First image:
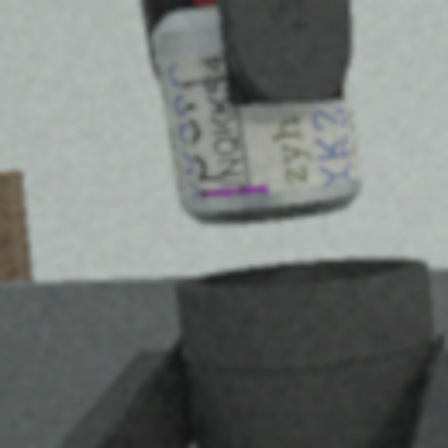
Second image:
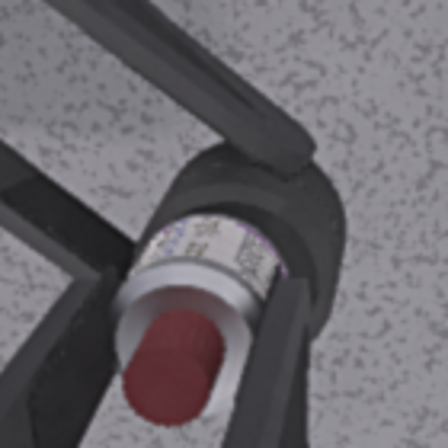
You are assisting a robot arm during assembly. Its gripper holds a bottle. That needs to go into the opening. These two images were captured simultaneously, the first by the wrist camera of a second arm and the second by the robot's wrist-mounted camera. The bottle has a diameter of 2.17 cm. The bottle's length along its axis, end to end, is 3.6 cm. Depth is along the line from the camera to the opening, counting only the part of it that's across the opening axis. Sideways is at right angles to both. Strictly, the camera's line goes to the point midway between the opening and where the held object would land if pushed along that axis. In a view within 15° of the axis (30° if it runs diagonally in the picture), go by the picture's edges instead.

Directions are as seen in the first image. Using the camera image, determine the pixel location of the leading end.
(275, 215)
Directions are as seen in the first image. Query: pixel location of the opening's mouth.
(303, 272)
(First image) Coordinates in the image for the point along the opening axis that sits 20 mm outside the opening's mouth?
(285, 109)
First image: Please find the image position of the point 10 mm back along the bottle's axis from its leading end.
(262, 132)
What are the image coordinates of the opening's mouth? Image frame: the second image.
(235, 280)
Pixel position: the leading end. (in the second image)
(216, 280)
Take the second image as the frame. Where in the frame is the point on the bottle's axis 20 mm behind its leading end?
(190, 334)
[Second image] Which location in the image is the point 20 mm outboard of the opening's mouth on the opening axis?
(213, 337)
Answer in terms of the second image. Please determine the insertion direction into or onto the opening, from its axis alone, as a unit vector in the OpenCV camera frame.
[0.00, -0.45, 0.89]
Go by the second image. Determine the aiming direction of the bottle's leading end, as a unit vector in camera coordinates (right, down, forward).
[0.00, -0.41, 0.91]
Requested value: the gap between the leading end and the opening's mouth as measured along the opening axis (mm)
7 mm
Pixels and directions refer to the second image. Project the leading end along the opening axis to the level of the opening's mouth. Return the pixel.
(224, 260)
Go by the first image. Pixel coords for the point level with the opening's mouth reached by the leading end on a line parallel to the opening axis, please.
(282, 276)
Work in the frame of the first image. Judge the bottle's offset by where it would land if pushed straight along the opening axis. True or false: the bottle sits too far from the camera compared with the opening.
False
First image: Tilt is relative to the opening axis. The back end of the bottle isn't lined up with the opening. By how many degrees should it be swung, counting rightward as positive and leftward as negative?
+2.0°
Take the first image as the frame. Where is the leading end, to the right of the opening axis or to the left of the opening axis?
left
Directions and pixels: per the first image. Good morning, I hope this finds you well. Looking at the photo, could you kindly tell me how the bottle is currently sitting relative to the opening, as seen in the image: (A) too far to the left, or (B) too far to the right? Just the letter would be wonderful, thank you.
A
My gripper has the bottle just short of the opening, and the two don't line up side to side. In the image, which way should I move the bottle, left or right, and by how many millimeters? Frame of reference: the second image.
Right, 3 mm
